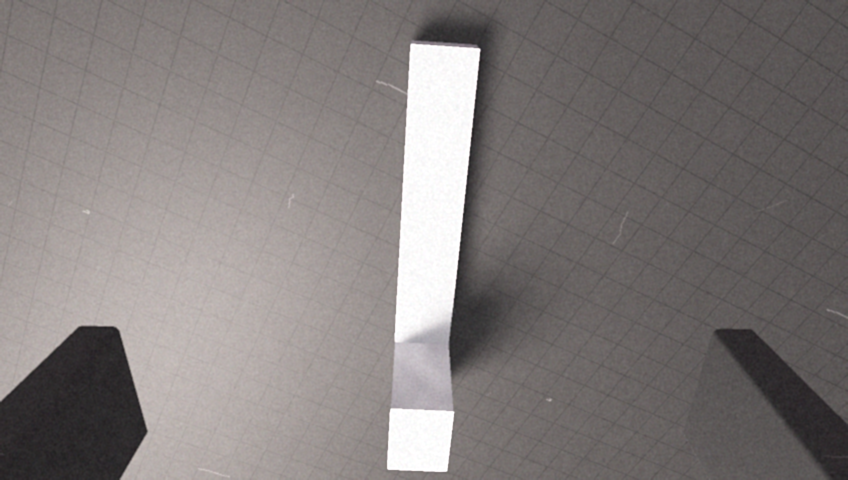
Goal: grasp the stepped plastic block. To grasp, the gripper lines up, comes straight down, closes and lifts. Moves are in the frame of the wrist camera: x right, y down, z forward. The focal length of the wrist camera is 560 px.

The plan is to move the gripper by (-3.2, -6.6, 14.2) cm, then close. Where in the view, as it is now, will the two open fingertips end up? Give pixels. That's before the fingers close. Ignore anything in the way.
(236, 130) and (446, 132)

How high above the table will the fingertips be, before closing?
0.3 cm

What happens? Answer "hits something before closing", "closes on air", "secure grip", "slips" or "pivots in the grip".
hits something before closing
